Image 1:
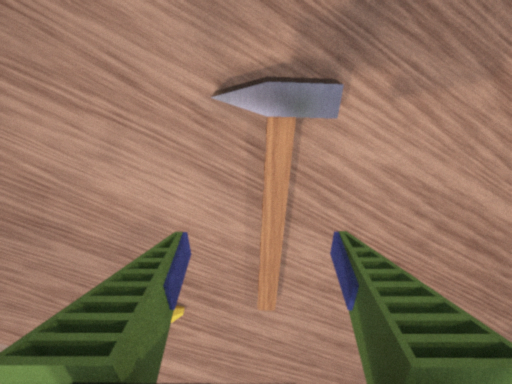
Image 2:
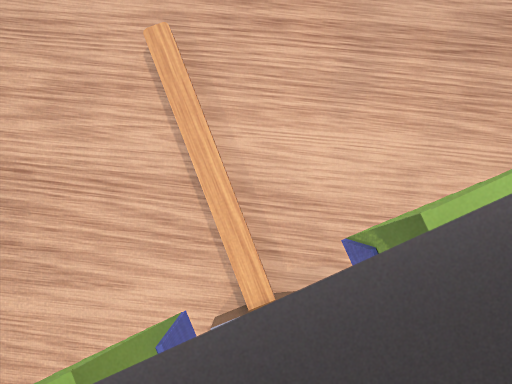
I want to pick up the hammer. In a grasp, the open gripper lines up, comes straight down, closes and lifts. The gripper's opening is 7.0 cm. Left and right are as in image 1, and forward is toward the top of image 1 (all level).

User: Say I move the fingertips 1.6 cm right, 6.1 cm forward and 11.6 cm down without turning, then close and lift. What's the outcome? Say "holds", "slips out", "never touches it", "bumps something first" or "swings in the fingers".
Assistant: bumps something first

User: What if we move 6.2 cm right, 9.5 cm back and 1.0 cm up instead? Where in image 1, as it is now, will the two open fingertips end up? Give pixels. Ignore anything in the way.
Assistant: (302, 366) and (412, 367)

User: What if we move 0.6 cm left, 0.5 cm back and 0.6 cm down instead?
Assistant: (182, 241) and (316, 241)
